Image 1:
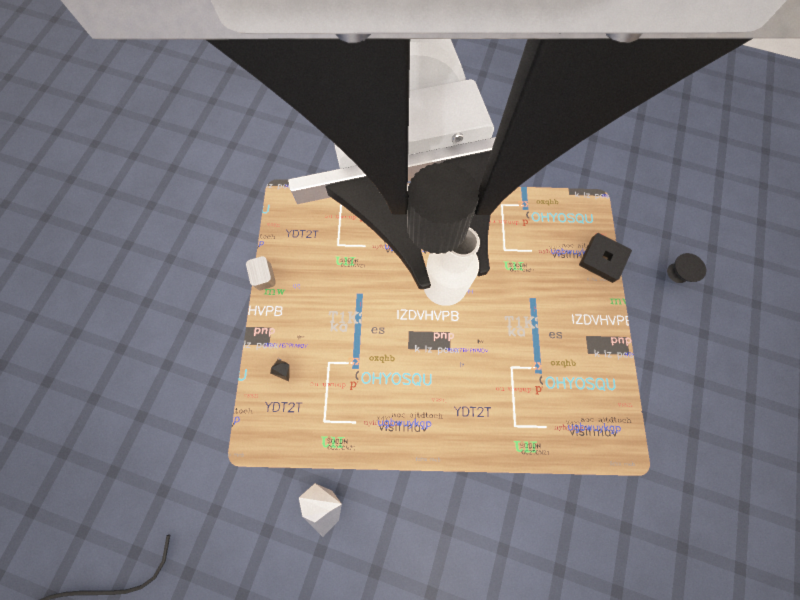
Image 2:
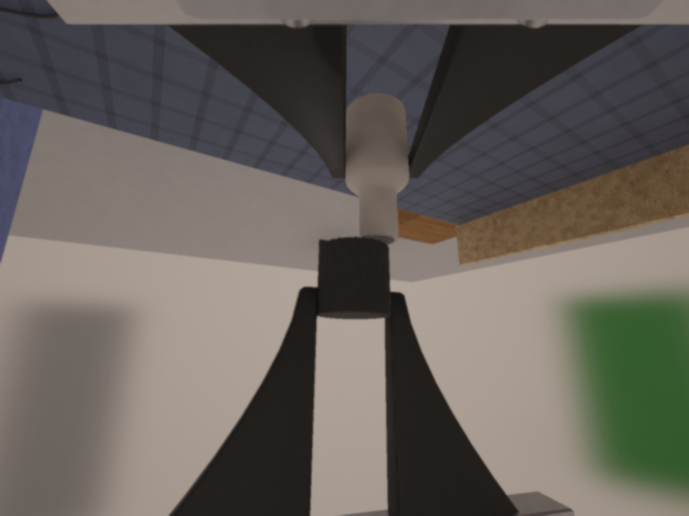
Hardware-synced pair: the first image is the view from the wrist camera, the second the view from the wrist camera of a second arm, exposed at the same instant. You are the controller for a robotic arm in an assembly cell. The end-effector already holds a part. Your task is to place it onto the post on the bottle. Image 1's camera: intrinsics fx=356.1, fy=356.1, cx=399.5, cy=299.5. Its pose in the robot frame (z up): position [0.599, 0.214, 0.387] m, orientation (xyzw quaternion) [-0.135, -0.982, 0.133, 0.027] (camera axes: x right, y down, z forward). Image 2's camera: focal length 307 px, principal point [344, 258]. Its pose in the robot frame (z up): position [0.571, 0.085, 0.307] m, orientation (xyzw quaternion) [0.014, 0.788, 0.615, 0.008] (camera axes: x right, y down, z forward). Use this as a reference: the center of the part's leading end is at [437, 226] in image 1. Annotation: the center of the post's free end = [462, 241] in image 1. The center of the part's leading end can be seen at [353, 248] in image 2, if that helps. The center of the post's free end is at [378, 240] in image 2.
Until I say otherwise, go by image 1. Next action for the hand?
Shift the part 9.2 mm right. Then slide it straight on.
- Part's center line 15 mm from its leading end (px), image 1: [442, 199]
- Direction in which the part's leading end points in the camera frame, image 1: [0.01, 0.30, 0.95]
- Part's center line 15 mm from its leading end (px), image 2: [353, 303]
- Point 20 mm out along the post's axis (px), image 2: [380, 308]
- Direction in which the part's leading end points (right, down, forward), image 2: [0.01, -0.96, 0.28]
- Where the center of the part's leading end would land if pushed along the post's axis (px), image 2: [353, 234]
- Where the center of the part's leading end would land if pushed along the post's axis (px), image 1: [435, 232]

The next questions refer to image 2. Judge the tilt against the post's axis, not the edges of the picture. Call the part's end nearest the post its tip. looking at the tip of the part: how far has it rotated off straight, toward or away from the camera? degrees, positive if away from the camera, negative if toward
+2°

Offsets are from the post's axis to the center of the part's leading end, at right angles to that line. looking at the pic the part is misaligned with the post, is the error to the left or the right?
to the left

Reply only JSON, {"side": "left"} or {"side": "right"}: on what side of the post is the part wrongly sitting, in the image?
{"side": "left"}
